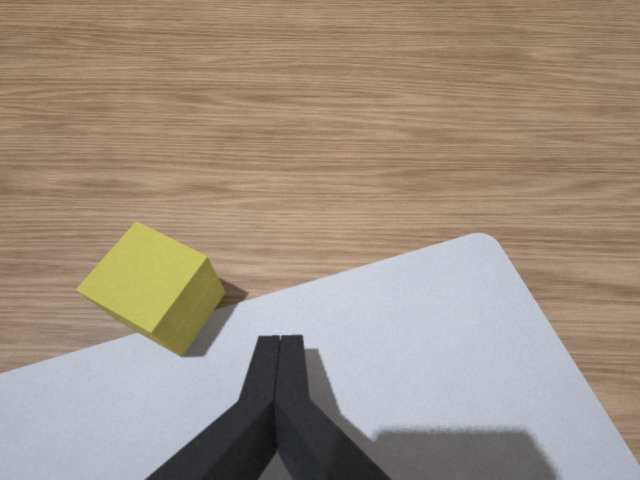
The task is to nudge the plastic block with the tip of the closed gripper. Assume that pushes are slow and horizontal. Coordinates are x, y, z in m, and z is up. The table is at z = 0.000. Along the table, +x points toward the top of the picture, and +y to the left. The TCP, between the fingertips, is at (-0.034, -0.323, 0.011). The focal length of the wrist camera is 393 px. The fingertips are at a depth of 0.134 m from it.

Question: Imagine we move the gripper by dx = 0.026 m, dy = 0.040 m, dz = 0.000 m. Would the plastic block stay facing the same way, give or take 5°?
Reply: No.

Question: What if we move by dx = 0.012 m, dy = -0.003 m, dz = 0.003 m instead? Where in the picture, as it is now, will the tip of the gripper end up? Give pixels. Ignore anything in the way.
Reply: (290, 321)

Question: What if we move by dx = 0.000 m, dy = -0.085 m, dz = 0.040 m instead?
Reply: (605, 323)

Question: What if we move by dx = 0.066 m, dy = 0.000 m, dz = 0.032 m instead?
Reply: (284, 147)
